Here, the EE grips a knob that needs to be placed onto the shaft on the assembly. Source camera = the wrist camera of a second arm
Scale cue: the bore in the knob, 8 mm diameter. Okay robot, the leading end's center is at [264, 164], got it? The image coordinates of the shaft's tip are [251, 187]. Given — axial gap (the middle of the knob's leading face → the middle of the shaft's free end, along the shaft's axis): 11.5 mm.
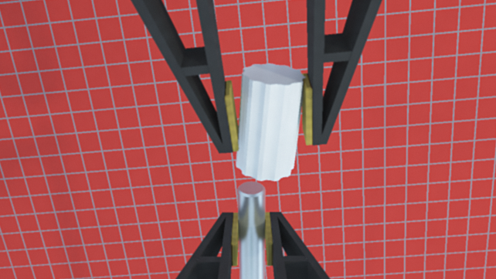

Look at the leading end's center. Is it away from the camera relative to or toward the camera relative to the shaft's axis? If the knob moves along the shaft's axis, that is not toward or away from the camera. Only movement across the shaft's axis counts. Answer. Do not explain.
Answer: Toward

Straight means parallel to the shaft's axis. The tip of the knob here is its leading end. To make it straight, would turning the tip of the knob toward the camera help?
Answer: Yes

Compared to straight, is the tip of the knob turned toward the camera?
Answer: No
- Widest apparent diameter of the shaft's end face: 24 px
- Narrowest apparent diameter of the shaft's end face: 13 px
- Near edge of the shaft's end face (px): [251, 194]
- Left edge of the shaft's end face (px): [239, 187]
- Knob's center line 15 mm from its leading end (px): [270, 108]
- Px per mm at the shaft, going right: 3.6
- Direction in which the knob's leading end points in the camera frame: [-0.07, 0.92, 0.39]
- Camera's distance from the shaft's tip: 10.7 cm
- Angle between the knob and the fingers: 15°
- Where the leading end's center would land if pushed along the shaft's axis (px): [264, 204]
